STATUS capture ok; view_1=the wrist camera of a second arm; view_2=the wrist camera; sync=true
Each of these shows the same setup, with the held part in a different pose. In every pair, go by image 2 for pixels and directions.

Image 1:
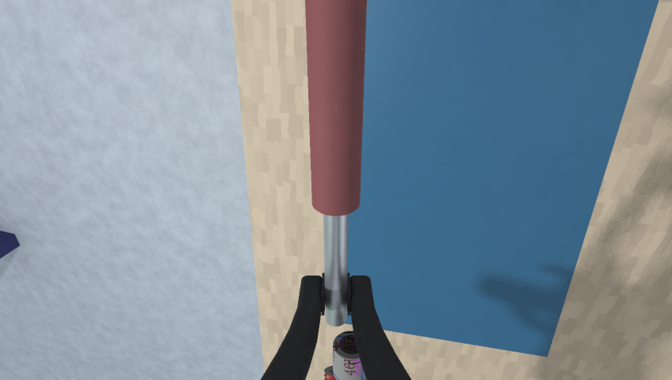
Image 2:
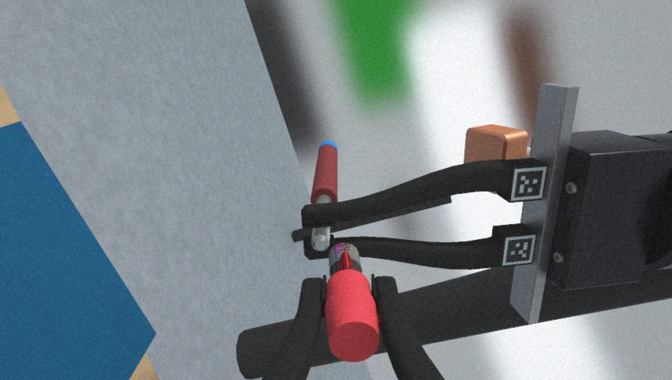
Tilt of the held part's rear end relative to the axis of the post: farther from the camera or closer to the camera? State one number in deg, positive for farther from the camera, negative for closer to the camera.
0
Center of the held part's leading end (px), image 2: [343, 255]
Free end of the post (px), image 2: [320, 245]
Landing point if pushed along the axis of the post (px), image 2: [343, 255]
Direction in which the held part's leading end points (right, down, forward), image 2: [-0.04, -0.35, 0.94]

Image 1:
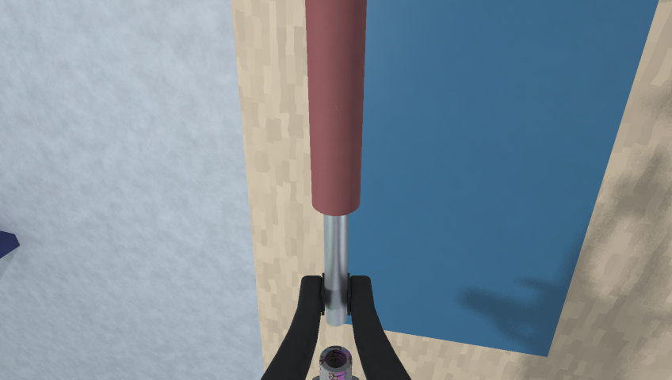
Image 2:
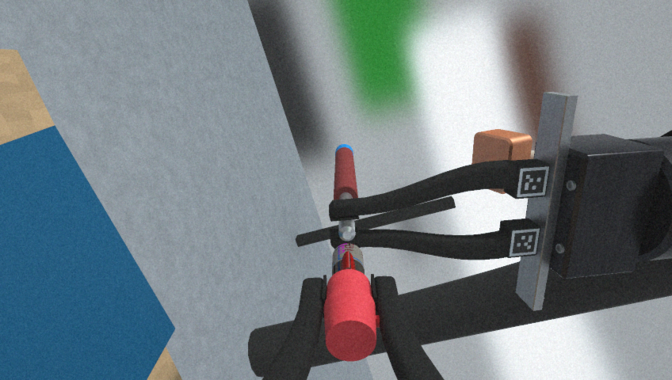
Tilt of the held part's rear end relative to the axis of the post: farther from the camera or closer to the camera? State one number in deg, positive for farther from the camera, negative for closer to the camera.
0
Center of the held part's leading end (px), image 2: [347, 256]
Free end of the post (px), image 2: [347, 235]
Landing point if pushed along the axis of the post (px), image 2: [346, 235]
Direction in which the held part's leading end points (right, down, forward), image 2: [0.01, -0.34, 0.94]

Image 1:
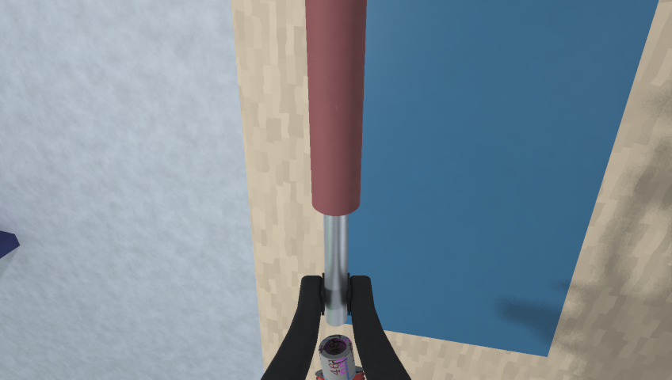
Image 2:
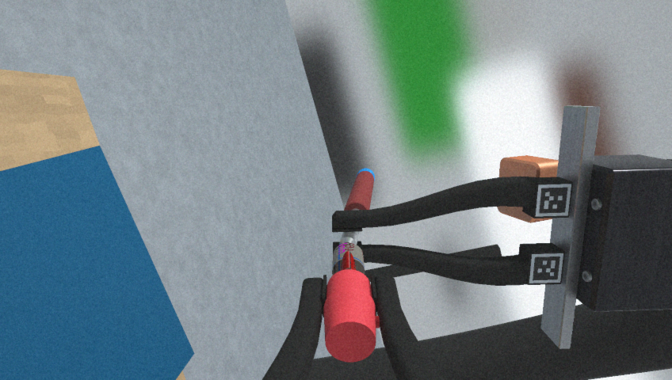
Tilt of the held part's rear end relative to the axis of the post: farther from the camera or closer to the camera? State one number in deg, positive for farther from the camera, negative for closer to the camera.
5
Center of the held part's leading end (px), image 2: [348, 255]
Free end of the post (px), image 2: [347, 246]
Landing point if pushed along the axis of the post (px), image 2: [350, 246]
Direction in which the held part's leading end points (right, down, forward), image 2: [0.01, -0.35, 0.94]

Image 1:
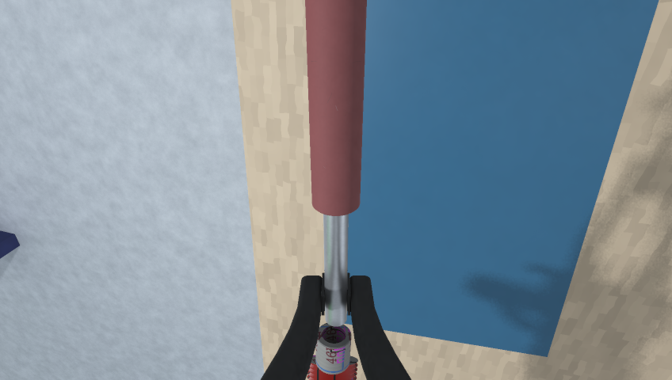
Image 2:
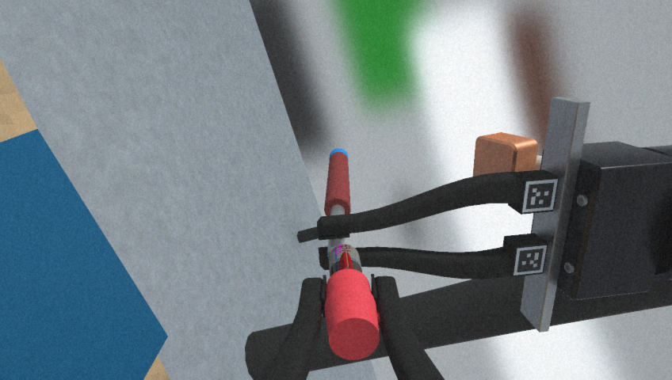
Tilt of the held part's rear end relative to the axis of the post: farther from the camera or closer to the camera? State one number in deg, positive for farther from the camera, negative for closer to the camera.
-2
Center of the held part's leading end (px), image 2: [344, 257]
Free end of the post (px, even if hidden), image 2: [336, 256]
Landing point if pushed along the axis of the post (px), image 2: [343, 254]
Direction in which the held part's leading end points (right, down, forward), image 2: [-0.04, -0.31, 0.95]

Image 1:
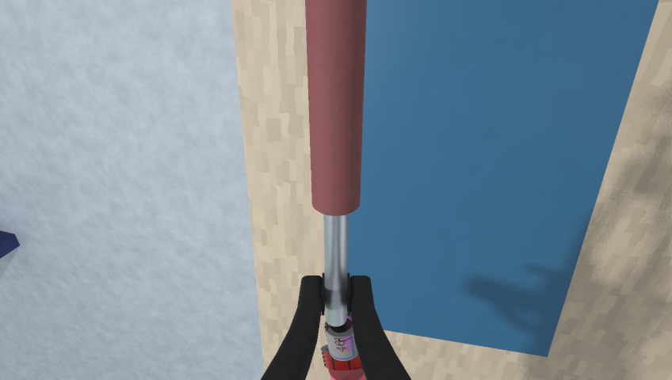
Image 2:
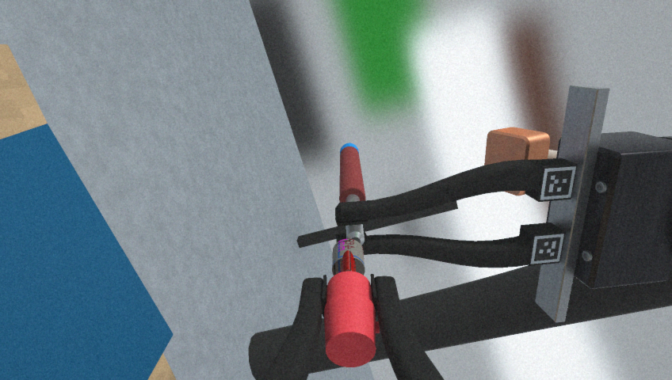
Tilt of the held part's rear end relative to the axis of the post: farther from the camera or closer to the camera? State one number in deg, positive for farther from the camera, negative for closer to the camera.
7
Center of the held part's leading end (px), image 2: [347, 251]
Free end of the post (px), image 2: [355, 241]
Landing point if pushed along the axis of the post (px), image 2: [347, 245]
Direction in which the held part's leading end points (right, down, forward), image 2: [0.01, -0.45, 0.89]

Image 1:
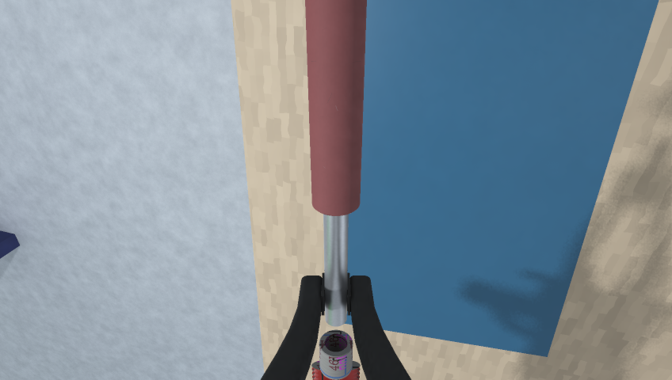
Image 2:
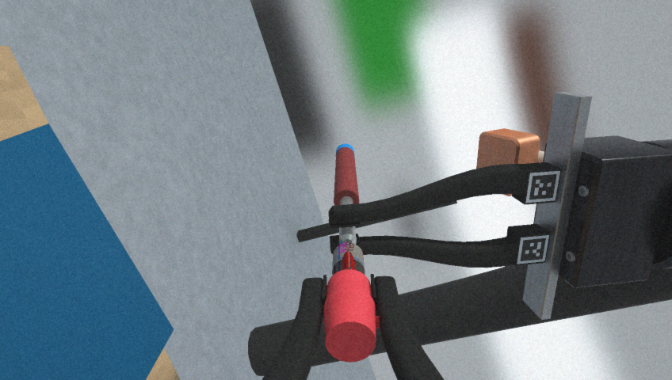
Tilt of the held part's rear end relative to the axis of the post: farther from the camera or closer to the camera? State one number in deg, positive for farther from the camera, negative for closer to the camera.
0
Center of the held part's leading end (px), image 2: [348, 255]
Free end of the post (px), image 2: [347, 243]
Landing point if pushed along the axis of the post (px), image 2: [347, 243]
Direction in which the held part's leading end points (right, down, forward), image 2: [0.01, -0.35, 0.94]
